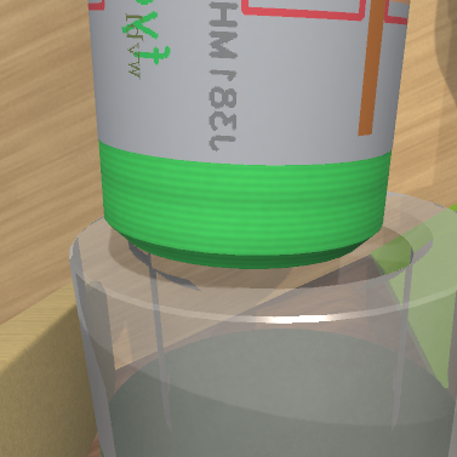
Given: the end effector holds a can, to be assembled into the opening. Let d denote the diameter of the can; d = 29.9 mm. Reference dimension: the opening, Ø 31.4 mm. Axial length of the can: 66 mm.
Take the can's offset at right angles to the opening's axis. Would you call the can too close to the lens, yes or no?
Yes

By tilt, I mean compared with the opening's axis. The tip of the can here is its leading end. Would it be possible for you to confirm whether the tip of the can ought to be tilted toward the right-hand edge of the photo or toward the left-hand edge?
It ought to be tilted toward the right-hand edge.

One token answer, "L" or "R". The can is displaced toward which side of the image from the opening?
L

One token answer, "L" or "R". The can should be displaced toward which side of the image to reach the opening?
R
